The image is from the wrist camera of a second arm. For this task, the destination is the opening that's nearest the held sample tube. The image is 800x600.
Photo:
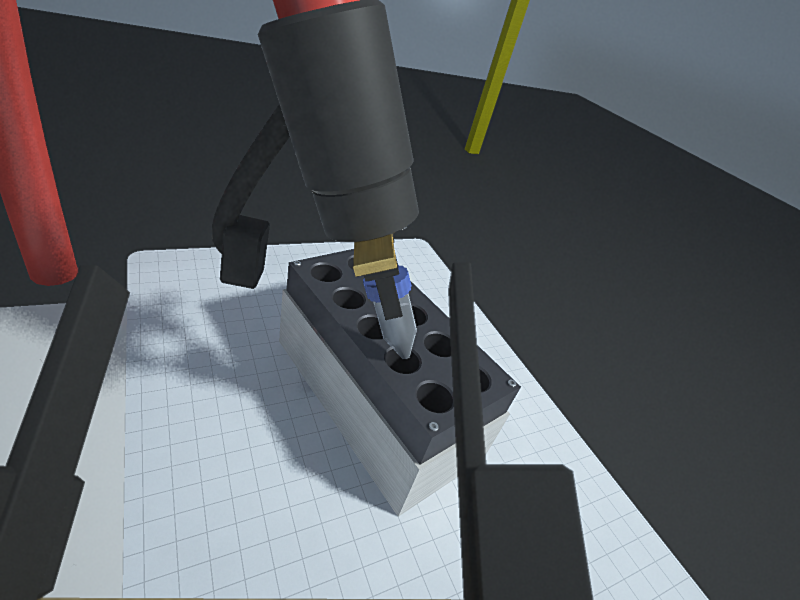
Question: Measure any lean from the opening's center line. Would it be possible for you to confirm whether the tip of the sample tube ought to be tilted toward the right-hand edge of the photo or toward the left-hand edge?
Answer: It ought to be tilted toward the left-hand edge.
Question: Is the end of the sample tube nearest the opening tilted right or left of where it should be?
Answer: right
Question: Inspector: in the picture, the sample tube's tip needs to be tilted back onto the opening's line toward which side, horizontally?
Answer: Left
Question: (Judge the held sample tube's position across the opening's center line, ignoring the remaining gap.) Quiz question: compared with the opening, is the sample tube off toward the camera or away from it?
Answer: Toward it
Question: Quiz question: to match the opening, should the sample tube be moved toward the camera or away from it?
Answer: Away from it
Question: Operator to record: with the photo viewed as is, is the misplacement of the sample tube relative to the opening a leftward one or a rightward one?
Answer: Rightward
